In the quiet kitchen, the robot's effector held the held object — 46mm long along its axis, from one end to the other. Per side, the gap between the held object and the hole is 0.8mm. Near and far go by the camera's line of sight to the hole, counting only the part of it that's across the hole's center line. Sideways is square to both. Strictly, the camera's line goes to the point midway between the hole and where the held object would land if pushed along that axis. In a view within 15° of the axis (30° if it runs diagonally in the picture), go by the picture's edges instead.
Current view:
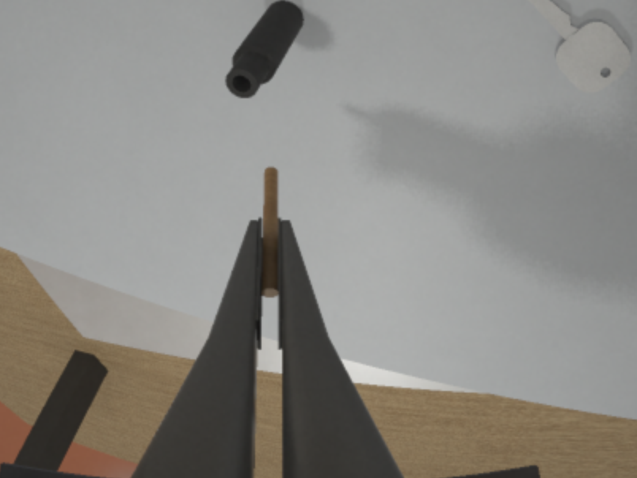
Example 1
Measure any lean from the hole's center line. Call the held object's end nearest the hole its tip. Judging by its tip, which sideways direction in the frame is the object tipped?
Left
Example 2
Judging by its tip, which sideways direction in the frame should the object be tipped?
Right
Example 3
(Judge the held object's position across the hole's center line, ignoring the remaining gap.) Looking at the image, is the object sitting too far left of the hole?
No
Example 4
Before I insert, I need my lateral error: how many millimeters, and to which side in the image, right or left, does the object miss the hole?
21 mm, right
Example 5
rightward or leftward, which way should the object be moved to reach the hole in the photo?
leftward
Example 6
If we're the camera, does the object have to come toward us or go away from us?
toward us
